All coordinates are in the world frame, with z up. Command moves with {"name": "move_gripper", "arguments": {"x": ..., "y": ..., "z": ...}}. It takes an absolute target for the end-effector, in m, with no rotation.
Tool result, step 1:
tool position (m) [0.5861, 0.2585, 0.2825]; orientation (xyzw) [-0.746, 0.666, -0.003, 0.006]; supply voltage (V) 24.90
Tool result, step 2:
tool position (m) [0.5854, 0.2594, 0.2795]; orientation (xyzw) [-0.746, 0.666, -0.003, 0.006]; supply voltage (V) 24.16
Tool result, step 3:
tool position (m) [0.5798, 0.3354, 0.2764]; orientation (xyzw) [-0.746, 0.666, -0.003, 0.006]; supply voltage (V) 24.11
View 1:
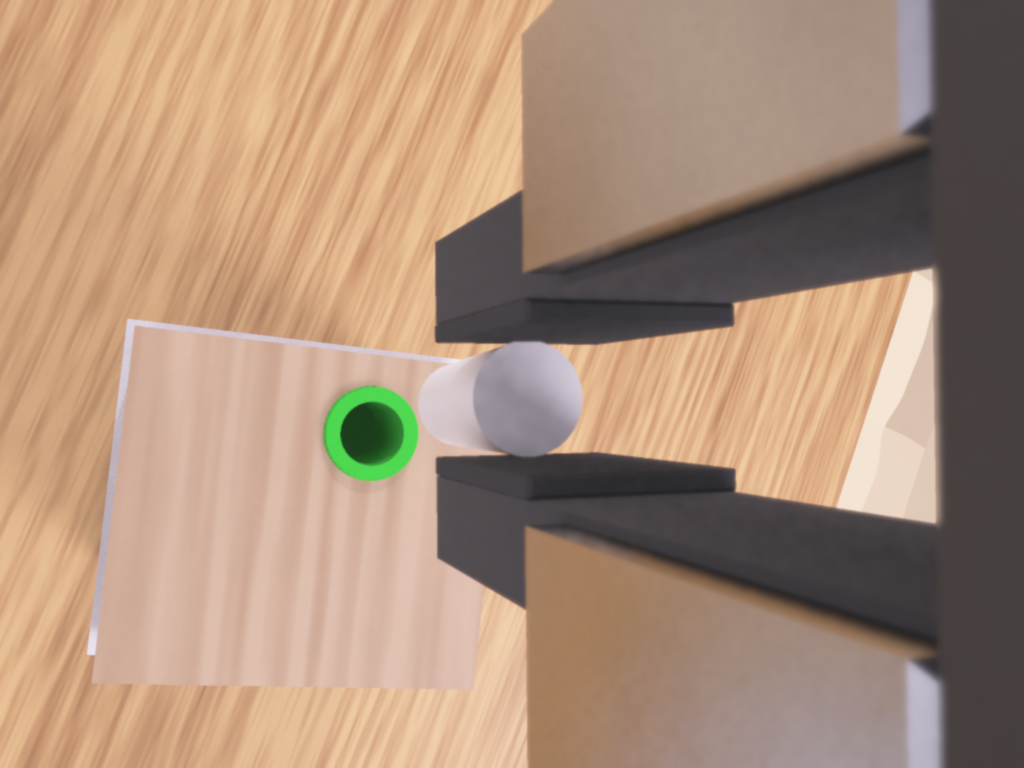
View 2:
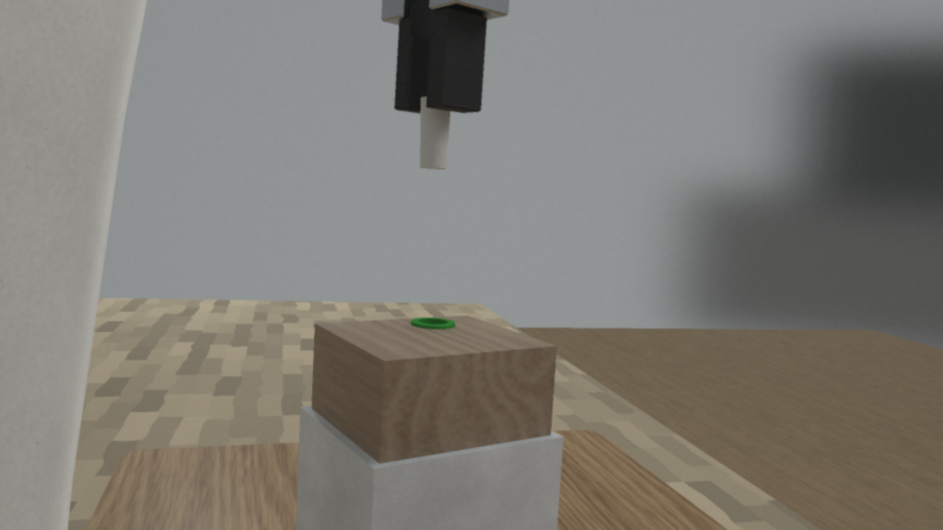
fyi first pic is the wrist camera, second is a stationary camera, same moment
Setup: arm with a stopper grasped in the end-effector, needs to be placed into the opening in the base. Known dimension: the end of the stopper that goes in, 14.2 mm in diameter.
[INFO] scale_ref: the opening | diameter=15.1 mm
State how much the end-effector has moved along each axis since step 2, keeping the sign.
[-0.0056, 0.0760, -0.0031]

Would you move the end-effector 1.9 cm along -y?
{"name": "move_gripper", "arguments": {"x": 0.5798, "y": 0.3164, "z": 0.2764}}
